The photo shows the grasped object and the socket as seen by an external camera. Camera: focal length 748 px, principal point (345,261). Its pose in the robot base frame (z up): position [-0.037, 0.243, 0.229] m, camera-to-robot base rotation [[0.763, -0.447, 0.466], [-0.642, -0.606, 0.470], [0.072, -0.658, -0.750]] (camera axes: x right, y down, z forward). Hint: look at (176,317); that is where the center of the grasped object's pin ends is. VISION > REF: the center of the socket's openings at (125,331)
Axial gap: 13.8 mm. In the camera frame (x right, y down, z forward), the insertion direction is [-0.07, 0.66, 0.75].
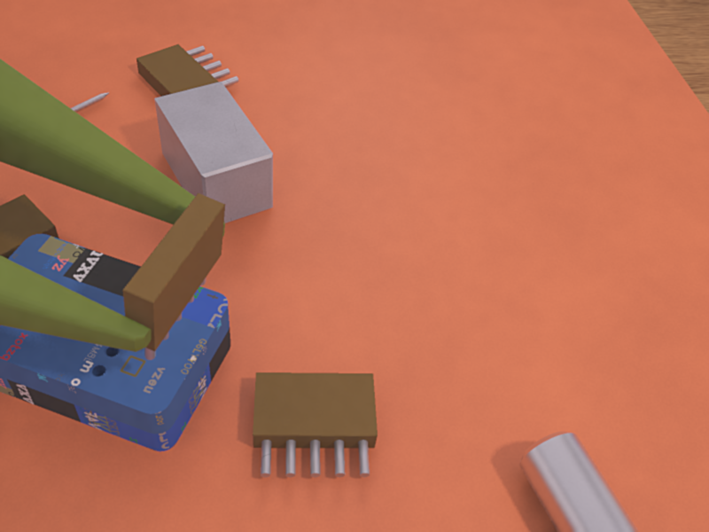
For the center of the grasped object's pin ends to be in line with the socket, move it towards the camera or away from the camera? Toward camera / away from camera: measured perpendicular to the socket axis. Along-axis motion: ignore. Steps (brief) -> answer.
Leading end at (176,317), socket at (125,331)
Gap along the axis ≈ 13.8 mm
Pushed straight in, it lands at (180,342)
Its miss has a component of 22.1 px towards the camera
Scale that way ≈ 2.44 px/mm
Offset = 22.1 / 2.44 = 9.1 mm
Final answer: away

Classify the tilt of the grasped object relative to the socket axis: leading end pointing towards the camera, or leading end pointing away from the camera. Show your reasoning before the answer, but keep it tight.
Leading end at (176,317)
30 mm back along its center line: (177,257)
If it were straight, that would be at (166,253)
The difference has a component of 5.1 px towards the camera
At about 2.61 px/mm, that's 5.1 / 2.61 = 2.0 mm
Its back end leans asin(2.0 / 30) = 4° that way, so its leading end points away from the camera
Final answer: away

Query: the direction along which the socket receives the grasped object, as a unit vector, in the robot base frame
[0.00, 0.00, -1.00]

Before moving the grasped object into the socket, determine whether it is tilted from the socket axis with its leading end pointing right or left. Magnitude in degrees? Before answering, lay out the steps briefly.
Leading end at (176,317)
30 mm back along its center line: (177,257)
If it were straight, that would be at (166,253)
The difference has a component of 9.5 px right
At about 3.58 px/mm, that's 9.5 / 3.58 = 2.7 mm
Its back end leans asin(2.7 / 30) = 5° that way, so its leading end points left
Final answer: left, 5°

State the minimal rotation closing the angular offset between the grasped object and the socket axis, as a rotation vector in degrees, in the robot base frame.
[-5, -3, 0]

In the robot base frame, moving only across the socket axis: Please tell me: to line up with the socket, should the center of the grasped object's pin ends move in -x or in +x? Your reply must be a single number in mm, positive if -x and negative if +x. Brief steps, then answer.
Move right ≈ -16.7 mm, along [0.93, -0.36, 0.00]
Move away from the camera ≈ 9.1 mm, along [0.36, 0.93, 0.00]
x: -16.7 × 0.93 + 9.1 × 0.36 = -12.3 mm
Final answer: +12.3

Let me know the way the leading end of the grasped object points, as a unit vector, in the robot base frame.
[-0.06, 0.09, -0.99]

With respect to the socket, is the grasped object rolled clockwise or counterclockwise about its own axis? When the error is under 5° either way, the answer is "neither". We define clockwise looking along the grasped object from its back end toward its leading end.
neither

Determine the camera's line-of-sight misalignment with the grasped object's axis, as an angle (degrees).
34°
